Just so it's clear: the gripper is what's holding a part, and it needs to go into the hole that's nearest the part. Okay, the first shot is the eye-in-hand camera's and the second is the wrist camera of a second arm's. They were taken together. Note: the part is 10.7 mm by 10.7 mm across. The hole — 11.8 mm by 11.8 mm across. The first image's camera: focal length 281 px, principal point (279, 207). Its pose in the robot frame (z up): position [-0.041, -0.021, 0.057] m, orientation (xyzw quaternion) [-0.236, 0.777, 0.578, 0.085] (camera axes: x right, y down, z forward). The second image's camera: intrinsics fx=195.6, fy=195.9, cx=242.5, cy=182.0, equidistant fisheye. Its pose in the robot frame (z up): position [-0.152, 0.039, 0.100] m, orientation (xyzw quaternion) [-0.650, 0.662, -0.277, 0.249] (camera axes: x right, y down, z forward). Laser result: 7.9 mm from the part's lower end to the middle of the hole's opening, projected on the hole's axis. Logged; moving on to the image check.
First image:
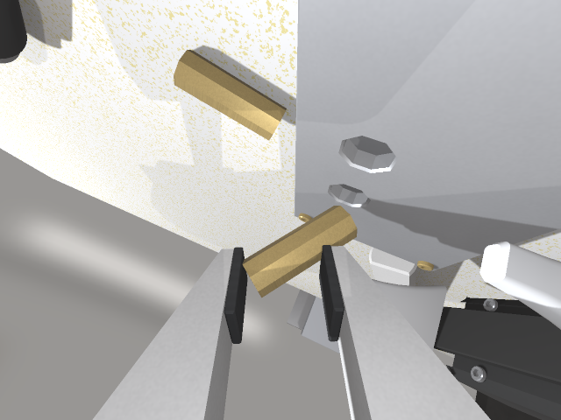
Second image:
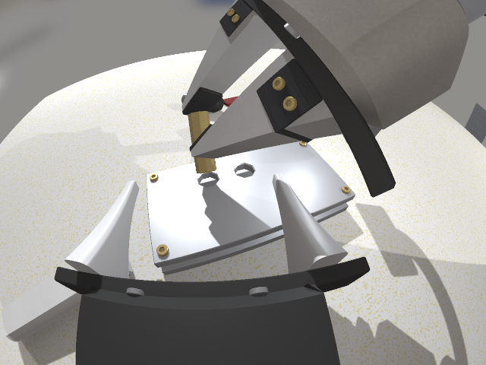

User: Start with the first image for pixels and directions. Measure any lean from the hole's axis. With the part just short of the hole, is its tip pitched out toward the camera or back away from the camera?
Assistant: Back away from the camera
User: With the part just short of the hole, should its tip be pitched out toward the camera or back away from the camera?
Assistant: Out toward the camera
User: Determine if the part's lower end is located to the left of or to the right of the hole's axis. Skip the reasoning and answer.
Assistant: right
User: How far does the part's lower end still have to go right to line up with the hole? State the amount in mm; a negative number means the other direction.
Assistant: -1.8
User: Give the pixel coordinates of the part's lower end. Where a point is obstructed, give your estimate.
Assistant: (345, 221)
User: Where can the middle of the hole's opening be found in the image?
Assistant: (348, 196)
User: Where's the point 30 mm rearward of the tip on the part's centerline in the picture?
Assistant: (259, 274)
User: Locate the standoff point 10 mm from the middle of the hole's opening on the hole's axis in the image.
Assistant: (337, 224)
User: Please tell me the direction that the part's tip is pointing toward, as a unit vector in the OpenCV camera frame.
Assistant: [0.85, -0.49, 0.21]
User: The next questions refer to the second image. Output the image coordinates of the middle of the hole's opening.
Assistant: (208, 178)
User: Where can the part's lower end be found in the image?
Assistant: (206, 171)
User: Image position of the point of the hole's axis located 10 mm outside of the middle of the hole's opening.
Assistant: (206, 166)
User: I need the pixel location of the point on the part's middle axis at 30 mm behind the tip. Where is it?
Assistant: (198, 118)
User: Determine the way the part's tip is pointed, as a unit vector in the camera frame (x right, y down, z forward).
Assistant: [0.13, 0.97, 0.23]
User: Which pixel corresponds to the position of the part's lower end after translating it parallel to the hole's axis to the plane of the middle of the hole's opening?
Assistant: (207, 181)
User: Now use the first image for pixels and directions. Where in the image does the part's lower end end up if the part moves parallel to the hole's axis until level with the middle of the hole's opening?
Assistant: (353, 198)
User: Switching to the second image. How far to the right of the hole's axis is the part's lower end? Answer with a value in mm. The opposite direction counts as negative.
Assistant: -0.3
